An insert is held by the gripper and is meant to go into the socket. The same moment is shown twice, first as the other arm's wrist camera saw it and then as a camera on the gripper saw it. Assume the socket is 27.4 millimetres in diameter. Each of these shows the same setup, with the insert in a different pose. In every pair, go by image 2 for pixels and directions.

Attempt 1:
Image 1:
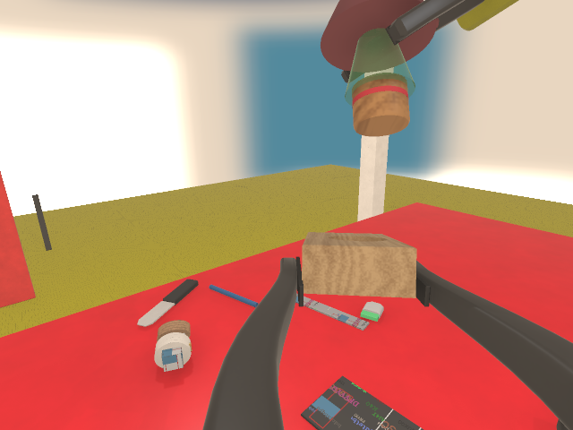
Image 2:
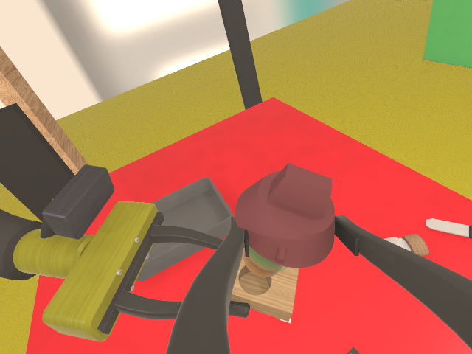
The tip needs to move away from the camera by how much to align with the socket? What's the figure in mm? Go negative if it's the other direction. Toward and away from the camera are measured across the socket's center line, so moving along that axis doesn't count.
11
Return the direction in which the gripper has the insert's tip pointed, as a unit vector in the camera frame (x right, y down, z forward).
[-0.21, 0.69, 0.70]
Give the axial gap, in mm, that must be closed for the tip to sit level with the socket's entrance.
54 mm

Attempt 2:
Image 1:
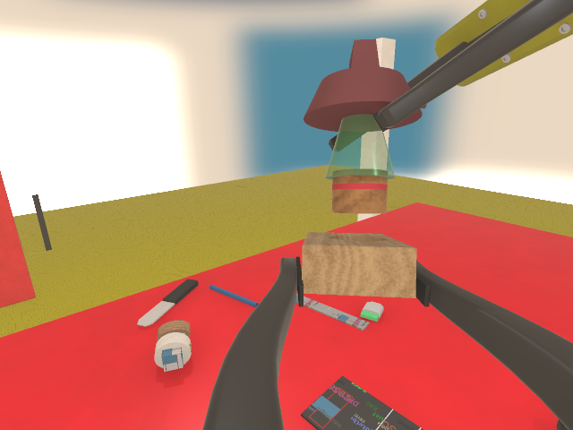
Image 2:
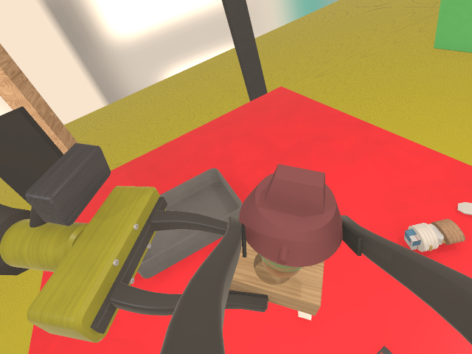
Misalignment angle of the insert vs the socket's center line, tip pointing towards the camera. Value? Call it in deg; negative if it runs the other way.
0
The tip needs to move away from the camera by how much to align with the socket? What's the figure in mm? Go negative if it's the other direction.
1
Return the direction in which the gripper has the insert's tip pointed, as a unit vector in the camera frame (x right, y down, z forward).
[0.01, 0.71, 0.70]
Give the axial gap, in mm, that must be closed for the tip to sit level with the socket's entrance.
12 mm
